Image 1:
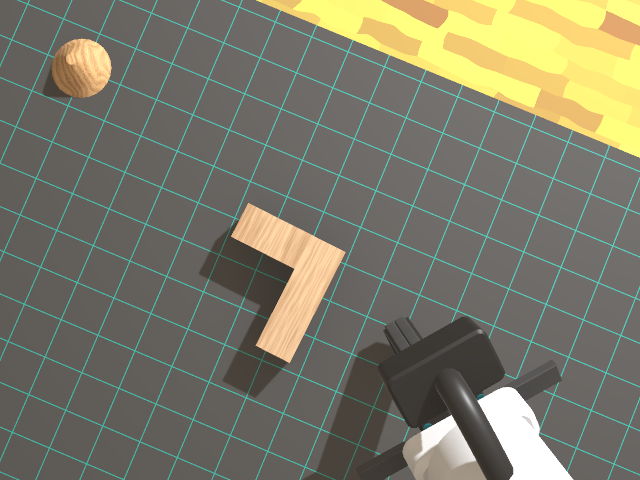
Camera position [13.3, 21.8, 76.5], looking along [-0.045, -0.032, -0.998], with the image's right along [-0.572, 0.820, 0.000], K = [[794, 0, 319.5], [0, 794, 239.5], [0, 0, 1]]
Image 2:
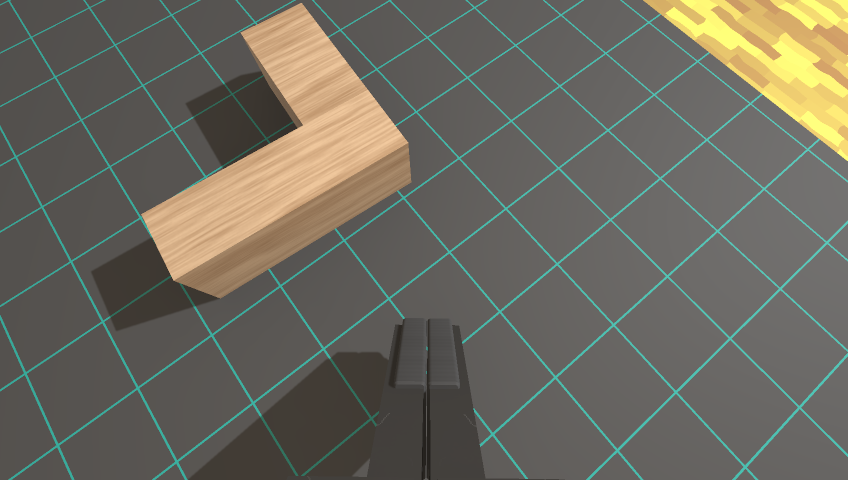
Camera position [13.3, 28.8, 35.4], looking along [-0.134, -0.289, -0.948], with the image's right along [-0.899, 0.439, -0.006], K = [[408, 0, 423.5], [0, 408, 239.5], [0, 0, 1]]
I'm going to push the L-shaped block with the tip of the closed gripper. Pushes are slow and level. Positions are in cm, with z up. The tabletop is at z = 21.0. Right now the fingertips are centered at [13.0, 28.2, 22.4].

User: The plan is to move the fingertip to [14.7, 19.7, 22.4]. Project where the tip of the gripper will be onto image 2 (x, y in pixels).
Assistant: [280, 158]

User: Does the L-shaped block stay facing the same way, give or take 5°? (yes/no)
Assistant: no
